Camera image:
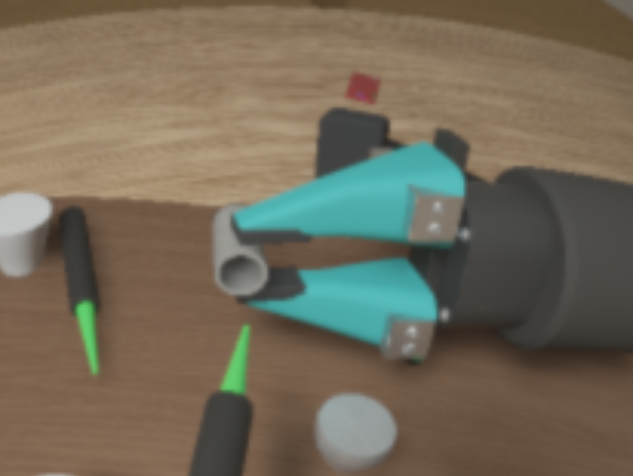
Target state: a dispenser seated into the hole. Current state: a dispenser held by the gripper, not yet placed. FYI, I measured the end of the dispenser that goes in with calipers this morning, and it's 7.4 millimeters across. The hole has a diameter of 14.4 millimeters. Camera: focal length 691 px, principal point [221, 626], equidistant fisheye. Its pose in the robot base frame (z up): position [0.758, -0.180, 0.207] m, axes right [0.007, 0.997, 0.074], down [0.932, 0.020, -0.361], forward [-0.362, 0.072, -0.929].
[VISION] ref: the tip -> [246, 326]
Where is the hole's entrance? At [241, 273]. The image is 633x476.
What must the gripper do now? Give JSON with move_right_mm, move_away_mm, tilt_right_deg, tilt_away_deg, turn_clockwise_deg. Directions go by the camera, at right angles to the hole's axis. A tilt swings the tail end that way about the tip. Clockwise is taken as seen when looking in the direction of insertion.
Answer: {"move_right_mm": -0.4, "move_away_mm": -3.6, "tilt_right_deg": 9, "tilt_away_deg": 0, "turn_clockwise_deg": 0}

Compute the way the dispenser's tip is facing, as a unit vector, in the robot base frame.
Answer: [-0.98, 0.16, -0.15]

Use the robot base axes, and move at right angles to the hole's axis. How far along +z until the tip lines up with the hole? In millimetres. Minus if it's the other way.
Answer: 3.4

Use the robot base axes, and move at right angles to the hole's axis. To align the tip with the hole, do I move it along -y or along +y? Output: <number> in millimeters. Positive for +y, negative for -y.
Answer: -0.9

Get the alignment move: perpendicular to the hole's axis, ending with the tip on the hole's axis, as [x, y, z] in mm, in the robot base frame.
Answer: [-0.6, -0.9, 3.4]

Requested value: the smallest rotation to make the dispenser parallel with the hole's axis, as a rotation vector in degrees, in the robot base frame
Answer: [-2, -1, 9]

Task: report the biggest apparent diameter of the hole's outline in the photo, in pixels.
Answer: 44

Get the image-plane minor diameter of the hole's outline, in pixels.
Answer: 36

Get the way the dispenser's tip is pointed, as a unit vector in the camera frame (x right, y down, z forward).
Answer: [0.14, -0.85, 0.51]

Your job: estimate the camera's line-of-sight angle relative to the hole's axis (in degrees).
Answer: 30

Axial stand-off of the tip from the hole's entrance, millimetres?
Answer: 27.1 mm

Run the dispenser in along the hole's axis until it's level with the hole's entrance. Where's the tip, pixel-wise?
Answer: [242, 282]
